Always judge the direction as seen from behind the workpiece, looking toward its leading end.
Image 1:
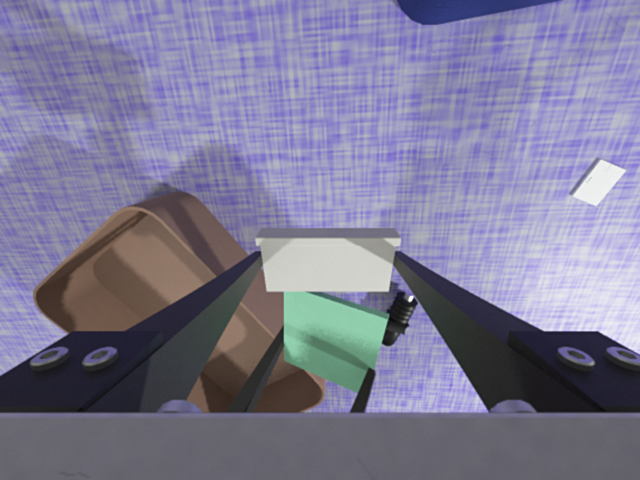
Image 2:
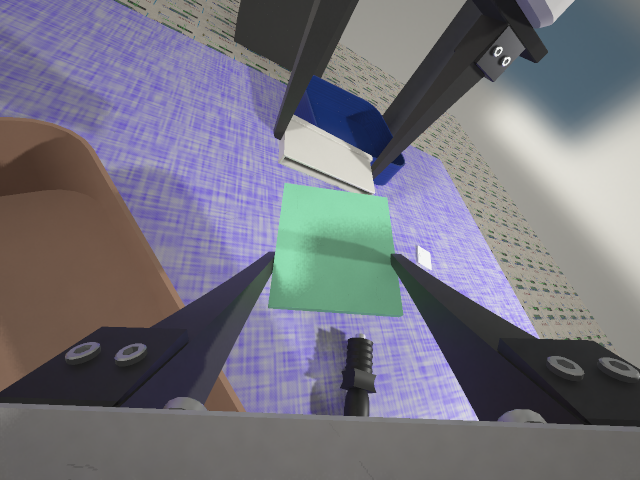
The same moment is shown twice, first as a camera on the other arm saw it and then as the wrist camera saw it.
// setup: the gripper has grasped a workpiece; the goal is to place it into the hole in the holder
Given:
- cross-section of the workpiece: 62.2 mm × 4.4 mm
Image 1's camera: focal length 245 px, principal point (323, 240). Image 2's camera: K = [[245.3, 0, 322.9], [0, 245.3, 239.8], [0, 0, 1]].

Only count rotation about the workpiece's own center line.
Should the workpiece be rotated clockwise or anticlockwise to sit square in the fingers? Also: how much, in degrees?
11° anticlockwise

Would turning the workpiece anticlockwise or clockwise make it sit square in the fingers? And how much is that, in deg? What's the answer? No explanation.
11° anticlockwise

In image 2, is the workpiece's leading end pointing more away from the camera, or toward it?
Away
